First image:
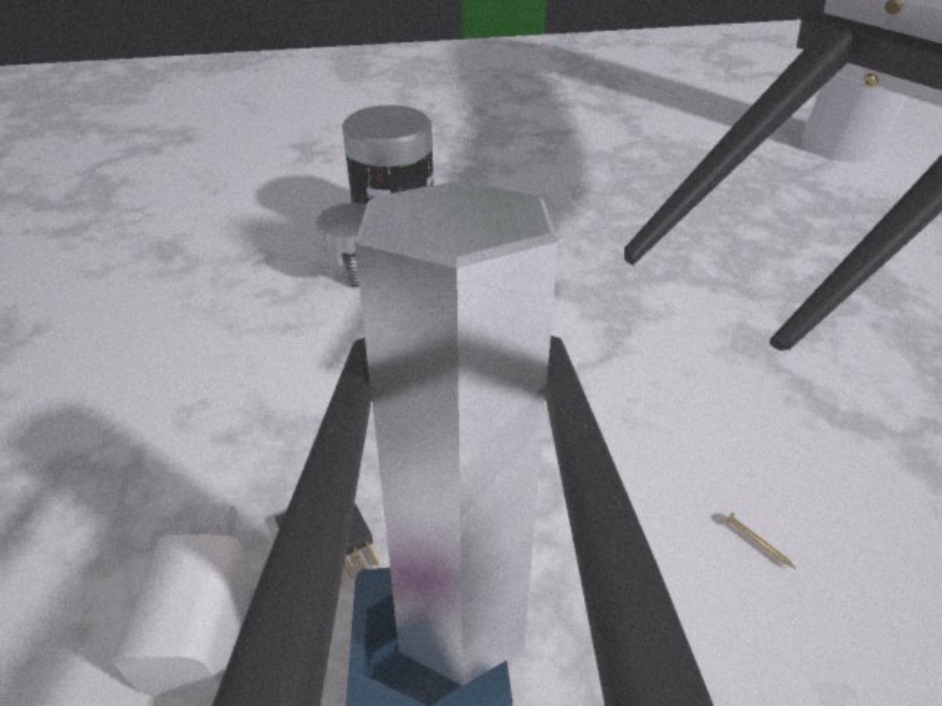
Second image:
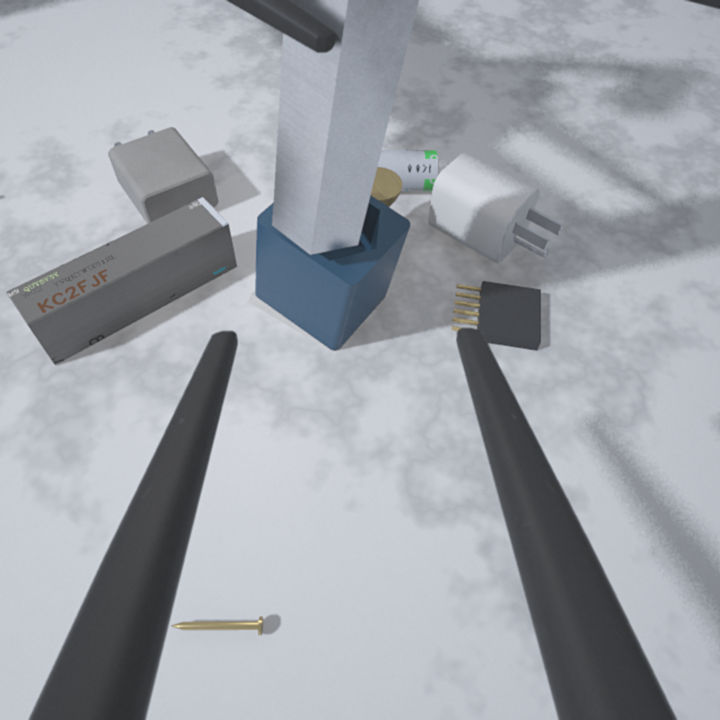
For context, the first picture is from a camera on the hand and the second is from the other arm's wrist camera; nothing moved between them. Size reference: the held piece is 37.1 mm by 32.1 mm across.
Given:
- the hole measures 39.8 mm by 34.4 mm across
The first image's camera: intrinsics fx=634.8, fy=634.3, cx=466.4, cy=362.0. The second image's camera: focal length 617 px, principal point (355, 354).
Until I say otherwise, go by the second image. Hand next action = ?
Twist the held piece 4 degrees counterclockwise, as seen from its tail end. Move the held piece 6.2 mm right and 7.4 mm away from the camera. Then guide it straight in.
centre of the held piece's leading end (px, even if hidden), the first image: (461, 620)
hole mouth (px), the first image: (427, 635)
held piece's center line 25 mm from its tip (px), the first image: (460, 560)
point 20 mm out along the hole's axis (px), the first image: (424, 590)
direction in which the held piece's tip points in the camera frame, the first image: [0.00, 0.83, 0.56]
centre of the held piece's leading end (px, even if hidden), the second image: (319, 218)
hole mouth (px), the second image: (335, 221)
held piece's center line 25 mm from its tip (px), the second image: (327, 169)
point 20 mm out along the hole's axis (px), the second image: (342, 184)
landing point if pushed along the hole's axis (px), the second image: (317, 232)
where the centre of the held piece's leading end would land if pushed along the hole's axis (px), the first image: (461, 638)
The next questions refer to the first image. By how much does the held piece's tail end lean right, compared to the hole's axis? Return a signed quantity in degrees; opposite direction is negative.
0
